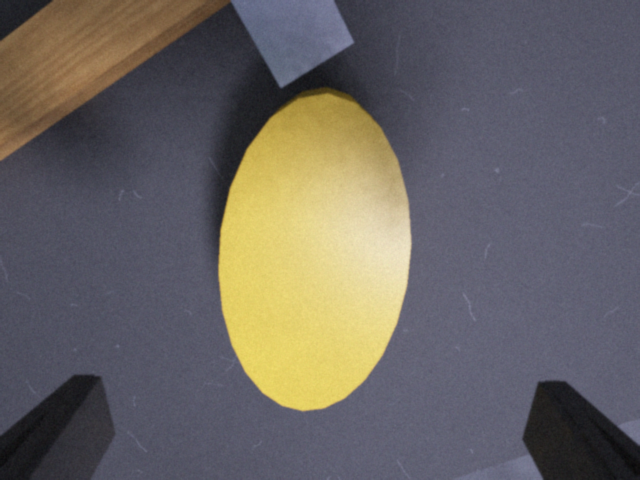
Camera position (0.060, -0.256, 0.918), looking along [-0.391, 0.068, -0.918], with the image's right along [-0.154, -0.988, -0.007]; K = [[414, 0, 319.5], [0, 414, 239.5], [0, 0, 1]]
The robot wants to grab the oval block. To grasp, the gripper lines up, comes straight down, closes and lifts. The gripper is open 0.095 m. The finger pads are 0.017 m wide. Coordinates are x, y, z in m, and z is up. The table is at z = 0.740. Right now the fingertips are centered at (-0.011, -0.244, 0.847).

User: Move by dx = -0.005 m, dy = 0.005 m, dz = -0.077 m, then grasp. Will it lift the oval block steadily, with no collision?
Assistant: Yes

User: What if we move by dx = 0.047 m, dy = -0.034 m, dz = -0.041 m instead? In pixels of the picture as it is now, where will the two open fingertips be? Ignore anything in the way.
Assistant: (240, 142) and (594, 146)

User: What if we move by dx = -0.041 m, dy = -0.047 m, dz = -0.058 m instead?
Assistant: (333, 355) and (578, 358)

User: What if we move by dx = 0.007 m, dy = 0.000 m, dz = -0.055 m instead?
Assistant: (178, 266) and (456, 270)

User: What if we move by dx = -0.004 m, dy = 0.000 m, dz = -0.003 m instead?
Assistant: (122, 406) and (521, 411)

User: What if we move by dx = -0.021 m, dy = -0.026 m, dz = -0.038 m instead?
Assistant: (263, 355) and (553, 359)

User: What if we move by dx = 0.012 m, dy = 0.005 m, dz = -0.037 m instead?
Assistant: (139, 282) and (457, 286)

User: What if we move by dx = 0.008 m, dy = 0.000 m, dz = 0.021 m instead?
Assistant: (33, 462) and (587, 470)
